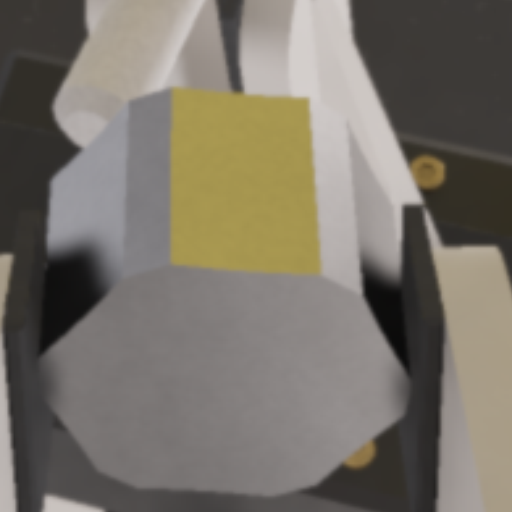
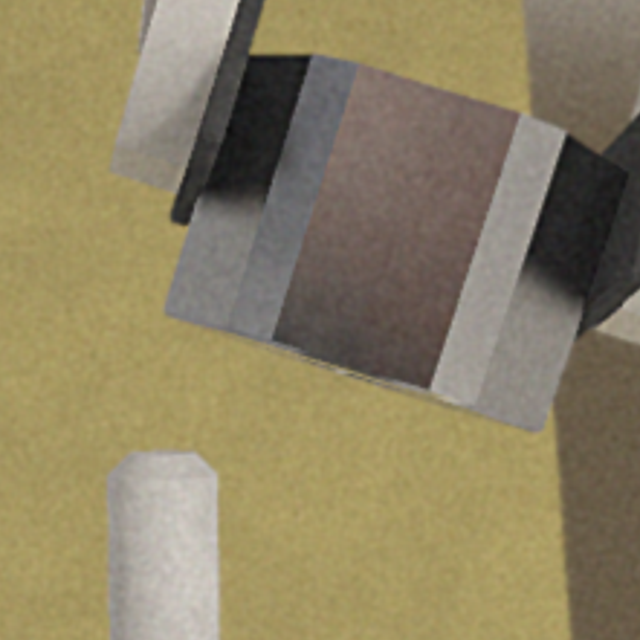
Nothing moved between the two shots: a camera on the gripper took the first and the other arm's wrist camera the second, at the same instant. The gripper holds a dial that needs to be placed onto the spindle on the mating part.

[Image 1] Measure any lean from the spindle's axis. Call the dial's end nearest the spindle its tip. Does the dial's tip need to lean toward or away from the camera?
It needs to lean toward the camera.
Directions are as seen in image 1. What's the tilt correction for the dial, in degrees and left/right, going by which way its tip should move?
17° right
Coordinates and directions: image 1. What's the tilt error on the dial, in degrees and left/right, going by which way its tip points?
17° left
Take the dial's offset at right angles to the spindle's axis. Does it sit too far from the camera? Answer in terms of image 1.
No.
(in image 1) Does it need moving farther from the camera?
Yes.
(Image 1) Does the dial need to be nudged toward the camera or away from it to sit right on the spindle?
Away from it
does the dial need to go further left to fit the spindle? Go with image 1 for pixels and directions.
yes
